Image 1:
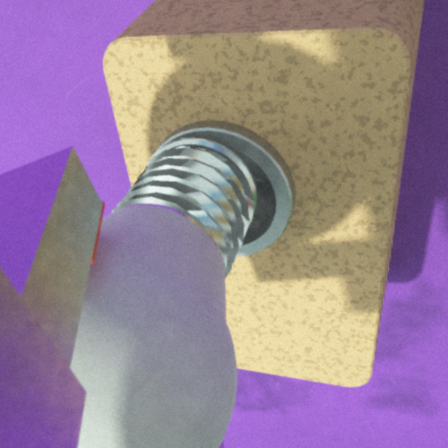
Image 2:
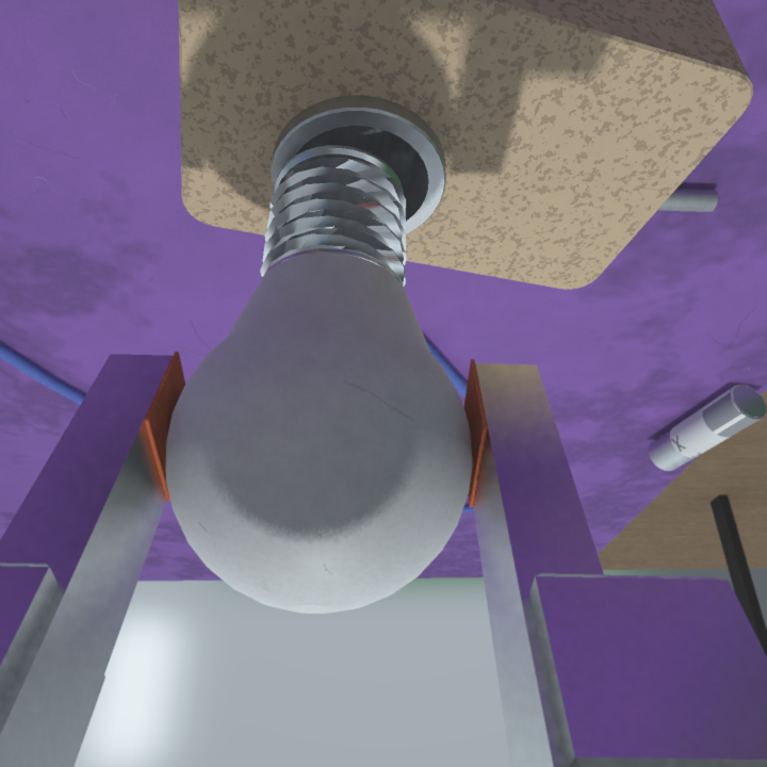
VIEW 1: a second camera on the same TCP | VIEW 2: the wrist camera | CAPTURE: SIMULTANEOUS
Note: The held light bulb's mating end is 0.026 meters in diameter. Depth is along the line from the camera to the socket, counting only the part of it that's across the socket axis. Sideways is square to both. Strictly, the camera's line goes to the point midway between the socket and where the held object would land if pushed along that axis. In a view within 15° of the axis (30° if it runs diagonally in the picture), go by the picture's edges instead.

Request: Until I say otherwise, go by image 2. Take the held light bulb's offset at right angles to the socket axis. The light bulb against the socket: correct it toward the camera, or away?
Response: toward the camera
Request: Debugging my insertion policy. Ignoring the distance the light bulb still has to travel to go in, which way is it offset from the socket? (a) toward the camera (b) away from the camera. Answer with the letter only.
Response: b
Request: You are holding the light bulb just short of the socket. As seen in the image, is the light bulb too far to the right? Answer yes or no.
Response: No
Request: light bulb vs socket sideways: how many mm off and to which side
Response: 3.6 mm, left
